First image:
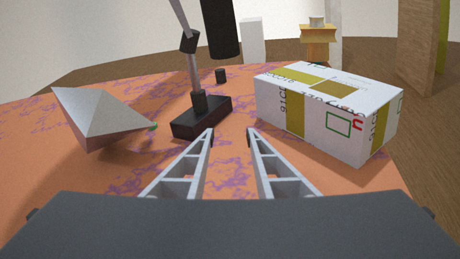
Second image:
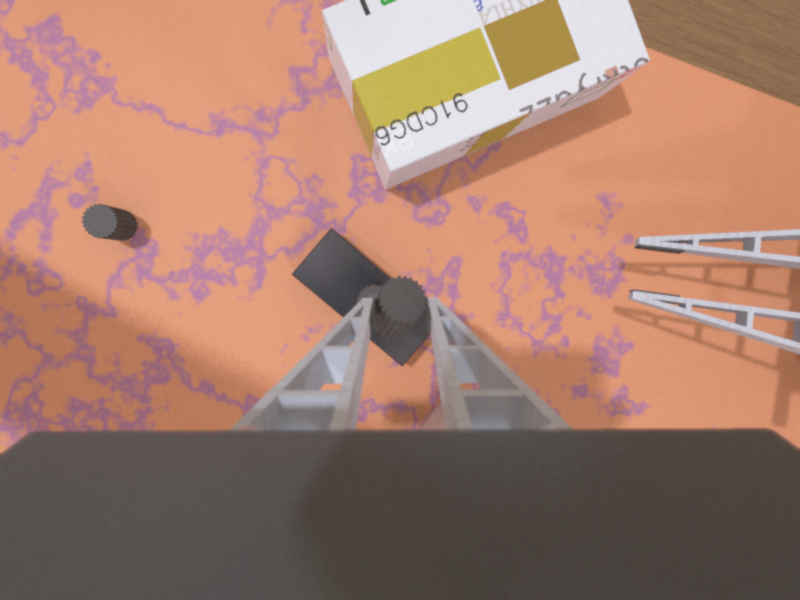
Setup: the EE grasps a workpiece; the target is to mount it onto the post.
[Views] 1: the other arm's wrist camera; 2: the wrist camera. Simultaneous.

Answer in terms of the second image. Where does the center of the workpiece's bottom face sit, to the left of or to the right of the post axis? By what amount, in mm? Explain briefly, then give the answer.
Leading end at (391, 317), post at (377, 310)
Gap along the axis ≈ 3.3 mm
Pushed straight on, it lands at (390, 316)
Its miss has a component of 13.1 px to the right
Scale that way ≈ 2.82 px/mm
Offset = 13.1 / 2.82 = 4.6 mm
Answer: Right, 4.6 mm
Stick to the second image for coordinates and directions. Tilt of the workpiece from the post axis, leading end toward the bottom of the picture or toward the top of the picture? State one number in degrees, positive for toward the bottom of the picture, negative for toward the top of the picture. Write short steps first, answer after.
Leading end at (391, 317)
10 mm back along its center line: (397, 308)
If it were straight, that would be at (393, 320)
The difference has a component of 11.6 px toward the top of the picture
At about 3.04 px/mm, that's 11.6 / 3.04 = 3.8 mm
Its rear end leans asin(3.8 / 10) = 22° that way, so its leading end points toward the bottom of the picture
Answer: 22
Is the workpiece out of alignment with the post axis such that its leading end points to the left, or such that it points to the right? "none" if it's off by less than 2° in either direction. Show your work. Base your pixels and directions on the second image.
Leading end at (391, 317)
10 mm back along its center line: (397, 308)
If it were straight, that would be at (393, 320)
The difference has a component of 4.0 px to the right
At about 3.04 px/mm, that's 4.0 / 3.04 = 1.3 mm
Its rear end leans asin(1.3 / 10) = 7° that way, so its leading end points to the left
Answer: Left
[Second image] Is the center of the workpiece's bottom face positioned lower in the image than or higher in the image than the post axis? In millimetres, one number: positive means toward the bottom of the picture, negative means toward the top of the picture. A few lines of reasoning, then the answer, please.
Leading end at (391, 317), post at (377, 310)
Gap along the axis ≈ 3.3 mm
Pushed straight on, it lands at (390, 316)
Its miss has a component of 5.8 px toward the bottom of the picture
Scale that way ≈ 2.81 px/mm
Offset = 5.8 / 2.81 = 2.1 mm
Answer: 2.1
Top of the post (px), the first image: (189, 53)
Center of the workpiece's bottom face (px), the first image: (187, 51)
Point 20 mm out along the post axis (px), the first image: (186, 32)
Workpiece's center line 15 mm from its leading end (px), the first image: (190, 35)
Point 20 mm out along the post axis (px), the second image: (379, 316)
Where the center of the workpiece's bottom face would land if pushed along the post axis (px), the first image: (187, 54)
